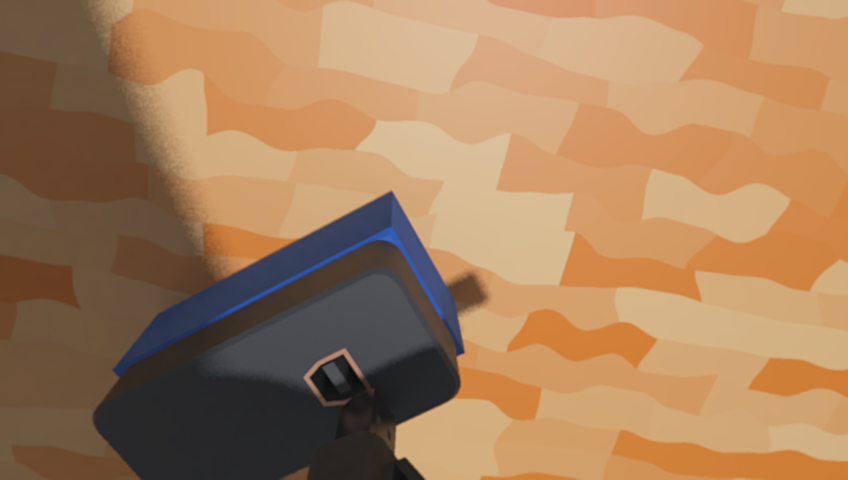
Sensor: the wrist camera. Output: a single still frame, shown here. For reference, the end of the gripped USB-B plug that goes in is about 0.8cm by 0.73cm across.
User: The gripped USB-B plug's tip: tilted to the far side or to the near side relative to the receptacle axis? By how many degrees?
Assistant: Near side, 5.8 degrees

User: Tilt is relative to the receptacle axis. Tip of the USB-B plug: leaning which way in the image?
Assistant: Right

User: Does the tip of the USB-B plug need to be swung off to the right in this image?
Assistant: No.

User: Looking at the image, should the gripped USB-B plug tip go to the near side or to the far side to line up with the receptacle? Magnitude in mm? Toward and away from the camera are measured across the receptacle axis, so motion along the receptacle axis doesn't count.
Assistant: Near side, 4.1 mm

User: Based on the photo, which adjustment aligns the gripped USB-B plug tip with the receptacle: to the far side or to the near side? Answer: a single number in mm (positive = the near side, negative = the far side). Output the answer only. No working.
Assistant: 4.1

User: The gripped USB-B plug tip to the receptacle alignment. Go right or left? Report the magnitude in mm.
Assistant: Left, 5.9 mm

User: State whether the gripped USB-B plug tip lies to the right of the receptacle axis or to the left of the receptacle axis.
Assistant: Right
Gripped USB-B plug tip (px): (367, 411)
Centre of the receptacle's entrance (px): (336, 380)
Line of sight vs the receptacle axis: 34.4 degrees
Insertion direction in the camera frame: [-0.04, -0.35, 0.94]
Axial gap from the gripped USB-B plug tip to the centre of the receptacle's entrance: 2.1 mm
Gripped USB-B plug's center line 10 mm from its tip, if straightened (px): (364, 451)
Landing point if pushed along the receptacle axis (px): (367, 403)
